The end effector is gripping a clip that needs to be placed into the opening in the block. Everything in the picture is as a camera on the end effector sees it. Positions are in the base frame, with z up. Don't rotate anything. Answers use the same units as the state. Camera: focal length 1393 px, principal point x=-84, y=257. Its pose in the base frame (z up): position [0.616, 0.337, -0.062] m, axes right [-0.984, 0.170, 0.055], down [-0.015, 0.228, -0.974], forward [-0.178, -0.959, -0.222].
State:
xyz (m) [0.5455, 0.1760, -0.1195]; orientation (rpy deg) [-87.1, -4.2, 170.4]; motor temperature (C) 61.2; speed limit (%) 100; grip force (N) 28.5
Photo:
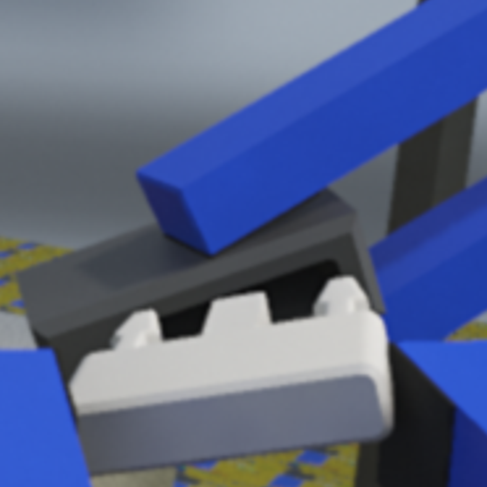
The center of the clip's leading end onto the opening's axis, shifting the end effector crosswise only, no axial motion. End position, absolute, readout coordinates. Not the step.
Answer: [0.5444, 0.1759, -0.1243]
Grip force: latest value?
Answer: 28.5 N
